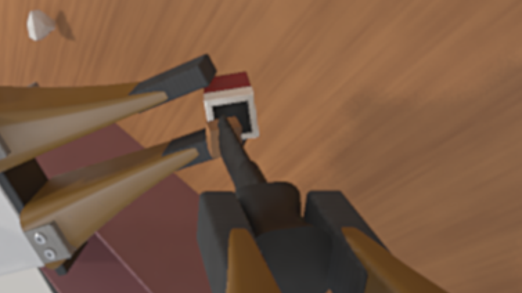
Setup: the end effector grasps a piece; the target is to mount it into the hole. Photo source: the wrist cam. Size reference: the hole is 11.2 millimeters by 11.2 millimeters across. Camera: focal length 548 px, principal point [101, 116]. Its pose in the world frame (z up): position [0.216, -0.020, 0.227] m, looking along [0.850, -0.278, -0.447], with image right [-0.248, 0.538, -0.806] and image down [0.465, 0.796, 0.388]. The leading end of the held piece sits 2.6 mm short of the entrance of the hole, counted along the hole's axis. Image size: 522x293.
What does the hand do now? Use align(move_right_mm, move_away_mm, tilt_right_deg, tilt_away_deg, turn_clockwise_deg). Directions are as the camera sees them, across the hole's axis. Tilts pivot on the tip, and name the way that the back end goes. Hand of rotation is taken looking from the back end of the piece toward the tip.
align(4.2, -2.7, -8, 0, -4)

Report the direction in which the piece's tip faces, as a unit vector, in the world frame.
[0.61, -0.56, -0.56]

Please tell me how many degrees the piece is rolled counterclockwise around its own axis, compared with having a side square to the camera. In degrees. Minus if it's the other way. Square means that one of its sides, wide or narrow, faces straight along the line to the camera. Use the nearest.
-20

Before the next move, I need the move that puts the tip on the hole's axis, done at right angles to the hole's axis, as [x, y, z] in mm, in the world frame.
[-3.9, -0.1, -3.1]

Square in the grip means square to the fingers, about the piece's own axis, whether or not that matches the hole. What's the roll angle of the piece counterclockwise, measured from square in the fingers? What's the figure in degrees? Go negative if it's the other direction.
8

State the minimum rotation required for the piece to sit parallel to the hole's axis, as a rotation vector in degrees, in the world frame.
[6, 6, 0]

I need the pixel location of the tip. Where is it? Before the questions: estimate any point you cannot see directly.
[221, 131]

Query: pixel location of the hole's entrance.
[232, 119]

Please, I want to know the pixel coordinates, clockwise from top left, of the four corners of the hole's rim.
[212, 106], [247, 101], [251, 131], [217, 136]

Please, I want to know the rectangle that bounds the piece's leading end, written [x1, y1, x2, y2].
[205, 117, 236, 146]

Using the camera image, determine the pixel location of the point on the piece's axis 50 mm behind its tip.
[262, 213]

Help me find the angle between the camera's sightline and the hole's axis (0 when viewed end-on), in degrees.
24°

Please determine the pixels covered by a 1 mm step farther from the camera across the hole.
2.7

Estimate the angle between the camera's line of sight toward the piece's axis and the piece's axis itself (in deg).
27°

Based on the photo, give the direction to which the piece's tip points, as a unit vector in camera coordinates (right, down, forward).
[0.00, -0.38, 0.93]

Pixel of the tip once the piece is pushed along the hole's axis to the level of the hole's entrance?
[220, 128]

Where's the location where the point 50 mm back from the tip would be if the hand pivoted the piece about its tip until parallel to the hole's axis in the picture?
[232, 217]
